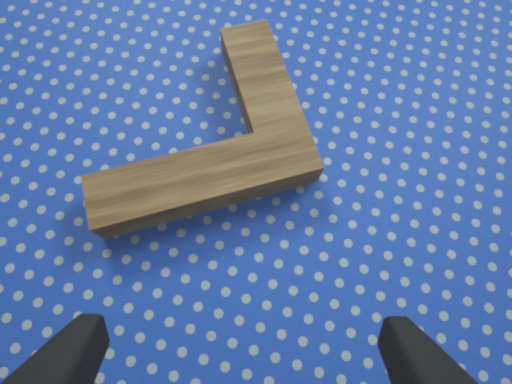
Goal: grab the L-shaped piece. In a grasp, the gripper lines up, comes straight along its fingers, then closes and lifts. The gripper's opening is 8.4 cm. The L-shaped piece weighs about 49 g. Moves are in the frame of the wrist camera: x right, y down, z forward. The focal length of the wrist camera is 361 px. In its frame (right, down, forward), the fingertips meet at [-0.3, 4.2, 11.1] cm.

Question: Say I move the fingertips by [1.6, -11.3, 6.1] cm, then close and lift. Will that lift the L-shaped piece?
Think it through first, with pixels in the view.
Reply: Open fingertips: [193, 39] and [370, 44]
Their height above the table: 3.3 cm
Way in: clear.
Between the pads: nothing. They close 1.3 cm to the side of it.
Answer: No.

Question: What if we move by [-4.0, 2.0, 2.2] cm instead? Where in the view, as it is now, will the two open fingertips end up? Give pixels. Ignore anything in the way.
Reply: [21, 360] and [252, 361]

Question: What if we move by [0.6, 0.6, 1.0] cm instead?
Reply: [137, 335] and [387, 336]
